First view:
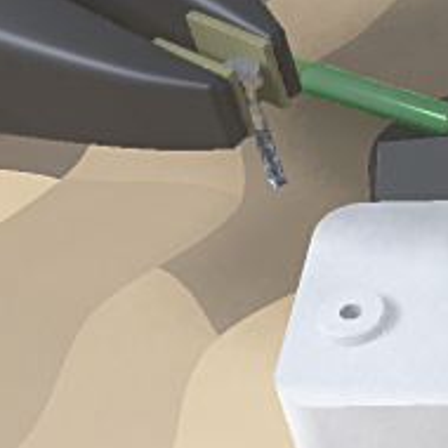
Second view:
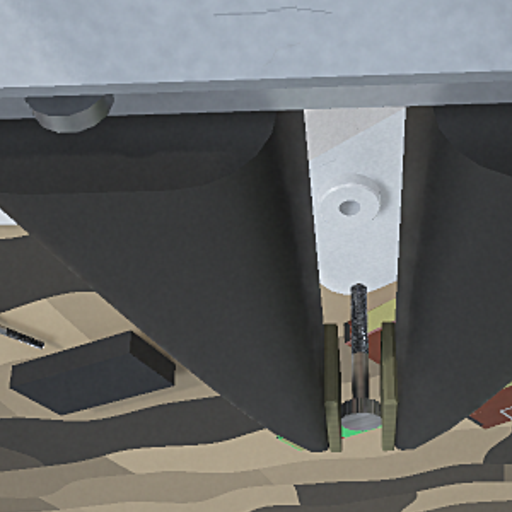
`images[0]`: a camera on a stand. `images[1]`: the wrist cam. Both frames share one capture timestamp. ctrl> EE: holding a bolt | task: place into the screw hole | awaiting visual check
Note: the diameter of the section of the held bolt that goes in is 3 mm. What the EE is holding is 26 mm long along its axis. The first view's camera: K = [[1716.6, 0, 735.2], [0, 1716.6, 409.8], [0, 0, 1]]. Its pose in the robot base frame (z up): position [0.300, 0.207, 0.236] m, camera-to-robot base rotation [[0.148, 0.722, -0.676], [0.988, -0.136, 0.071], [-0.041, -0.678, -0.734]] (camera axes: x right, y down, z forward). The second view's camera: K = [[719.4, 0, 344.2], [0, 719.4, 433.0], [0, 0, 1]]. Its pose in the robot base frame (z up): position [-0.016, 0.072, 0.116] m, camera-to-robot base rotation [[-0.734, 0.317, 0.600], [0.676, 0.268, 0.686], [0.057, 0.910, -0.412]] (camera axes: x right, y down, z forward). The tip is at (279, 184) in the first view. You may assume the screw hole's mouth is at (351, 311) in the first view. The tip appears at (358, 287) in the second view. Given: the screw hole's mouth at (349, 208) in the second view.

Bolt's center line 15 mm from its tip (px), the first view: (256, 119)
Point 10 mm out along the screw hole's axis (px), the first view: (340, 272)
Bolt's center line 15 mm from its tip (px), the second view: (360, 362)
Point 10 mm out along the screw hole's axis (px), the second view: (352, 247)
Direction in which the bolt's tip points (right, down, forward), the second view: [-0.01, -0.92, 0.40]
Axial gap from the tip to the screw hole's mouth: 27 mm
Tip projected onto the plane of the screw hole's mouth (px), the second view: (349, 172)
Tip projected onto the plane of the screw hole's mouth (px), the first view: (312, 293)
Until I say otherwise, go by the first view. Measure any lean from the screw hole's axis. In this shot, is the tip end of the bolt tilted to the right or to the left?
It's tilted to the right.
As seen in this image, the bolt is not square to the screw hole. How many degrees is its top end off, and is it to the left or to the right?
1.7 degrees, to the left
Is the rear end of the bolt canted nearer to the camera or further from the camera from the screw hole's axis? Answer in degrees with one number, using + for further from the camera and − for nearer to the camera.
-2.2
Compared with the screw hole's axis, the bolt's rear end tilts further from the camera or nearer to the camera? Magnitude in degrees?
2.2 deg nearer
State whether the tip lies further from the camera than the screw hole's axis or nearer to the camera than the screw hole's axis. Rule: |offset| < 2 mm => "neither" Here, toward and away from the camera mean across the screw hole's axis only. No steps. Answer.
Further
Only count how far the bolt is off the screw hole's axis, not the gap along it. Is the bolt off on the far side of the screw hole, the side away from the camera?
Yes
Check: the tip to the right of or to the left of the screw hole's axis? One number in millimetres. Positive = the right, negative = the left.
-6
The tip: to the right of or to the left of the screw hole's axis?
Left
